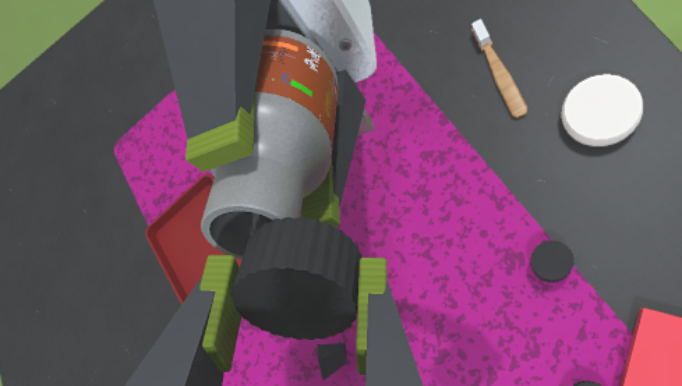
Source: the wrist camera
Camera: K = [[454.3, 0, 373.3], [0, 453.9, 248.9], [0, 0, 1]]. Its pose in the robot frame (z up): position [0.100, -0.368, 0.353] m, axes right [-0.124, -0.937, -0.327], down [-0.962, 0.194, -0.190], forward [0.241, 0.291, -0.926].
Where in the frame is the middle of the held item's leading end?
[305, 258]
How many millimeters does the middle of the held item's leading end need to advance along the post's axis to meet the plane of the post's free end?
2 mm
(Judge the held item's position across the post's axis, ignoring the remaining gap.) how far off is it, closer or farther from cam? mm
farther, 3 mm
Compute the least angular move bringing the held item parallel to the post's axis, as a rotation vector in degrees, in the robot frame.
[0, -6, 0]
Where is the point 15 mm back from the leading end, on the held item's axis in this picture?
[295, 301]
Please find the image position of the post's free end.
[249, 236]
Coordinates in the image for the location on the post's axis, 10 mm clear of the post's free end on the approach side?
[242, 266]
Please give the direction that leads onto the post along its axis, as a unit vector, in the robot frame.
[0.92, 0.00, -0.39]
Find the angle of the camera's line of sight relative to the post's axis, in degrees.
54°
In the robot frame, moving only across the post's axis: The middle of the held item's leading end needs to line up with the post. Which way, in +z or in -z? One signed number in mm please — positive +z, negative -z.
11
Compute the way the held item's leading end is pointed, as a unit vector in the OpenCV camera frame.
[0.06, -0.75, 0.66]
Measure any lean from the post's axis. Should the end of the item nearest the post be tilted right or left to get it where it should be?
left
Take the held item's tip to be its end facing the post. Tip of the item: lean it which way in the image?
Left
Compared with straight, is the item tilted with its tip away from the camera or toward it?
It's tilted with its tip away from the camera.
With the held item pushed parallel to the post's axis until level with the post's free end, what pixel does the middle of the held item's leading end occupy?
[305, 252]
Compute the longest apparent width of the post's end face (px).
93 px
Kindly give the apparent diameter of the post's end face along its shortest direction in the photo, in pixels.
52 px
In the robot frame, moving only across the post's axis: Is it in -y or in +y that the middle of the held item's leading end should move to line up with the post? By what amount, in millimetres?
+y, 11 mm
